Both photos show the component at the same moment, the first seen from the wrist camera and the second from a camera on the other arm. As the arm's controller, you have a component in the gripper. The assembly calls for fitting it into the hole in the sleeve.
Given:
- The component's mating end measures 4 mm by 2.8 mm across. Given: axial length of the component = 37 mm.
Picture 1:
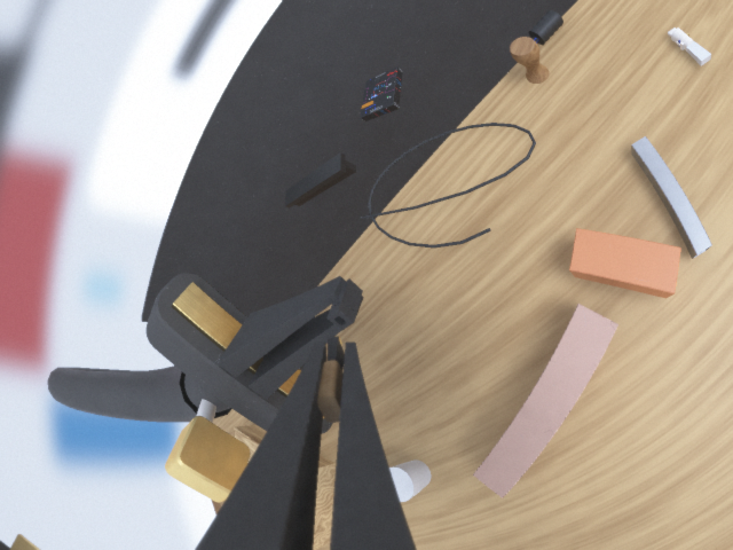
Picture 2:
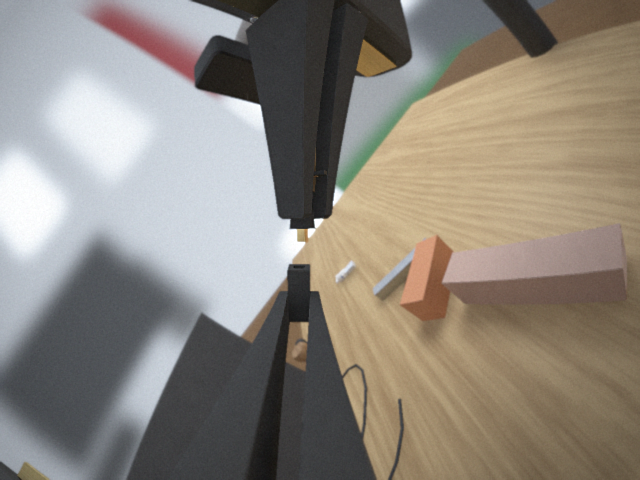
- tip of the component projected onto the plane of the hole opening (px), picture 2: (303, 267)
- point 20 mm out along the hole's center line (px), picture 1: (329, 356)

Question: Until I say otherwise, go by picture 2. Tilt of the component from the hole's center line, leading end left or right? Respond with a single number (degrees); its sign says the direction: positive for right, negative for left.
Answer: -0.3
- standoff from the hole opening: 10.1 mm
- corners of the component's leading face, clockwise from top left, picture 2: (296, 242), (300, 242), (308, 242), (305, 242)

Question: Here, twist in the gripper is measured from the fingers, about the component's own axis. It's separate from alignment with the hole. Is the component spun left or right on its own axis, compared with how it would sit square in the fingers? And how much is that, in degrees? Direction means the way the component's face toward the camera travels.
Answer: Can't tell exactly from this view: probably between 14.0° left and 21.0° right. I'd look again from closer, or from another side.
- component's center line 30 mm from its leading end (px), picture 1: (332, 393)
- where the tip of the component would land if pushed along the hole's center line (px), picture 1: (342, 323)
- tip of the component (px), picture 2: (302, 242)

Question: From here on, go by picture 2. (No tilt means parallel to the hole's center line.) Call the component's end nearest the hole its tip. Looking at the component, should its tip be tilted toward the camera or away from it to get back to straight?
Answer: away

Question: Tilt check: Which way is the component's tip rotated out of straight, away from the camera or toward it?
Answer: The tip is rotated 13.9° toward the camera.

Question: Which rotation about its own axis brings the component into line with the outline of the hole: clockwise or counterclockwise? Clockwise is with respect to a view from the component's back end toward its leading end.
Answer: counterclockwise
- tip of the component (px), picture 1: (337, 340)
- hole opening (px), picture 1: (340, 320)
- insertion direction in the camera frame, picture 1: [0.15, -0.52, 0.84]
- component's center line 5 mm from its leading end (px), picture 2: (302, 229)
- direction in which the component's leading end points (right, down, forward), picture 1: [-0.02, -0.37, 0.93]
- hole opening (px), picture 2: (298, 266)
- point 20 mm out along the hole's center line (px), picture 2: (297, 216)

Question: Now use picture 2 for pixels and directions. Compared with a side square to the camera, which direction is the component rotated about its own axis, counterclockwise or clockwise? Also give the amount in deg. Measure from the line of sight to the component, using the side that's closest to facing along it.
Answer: Unclear from this view: probably between 68.0° clockwise and 23.0° clockwise. A closer look or another angle would help.

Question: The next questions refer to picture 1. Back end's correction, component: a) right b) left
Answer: b

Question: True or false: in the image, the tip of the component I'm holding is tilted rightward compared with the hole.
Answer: False
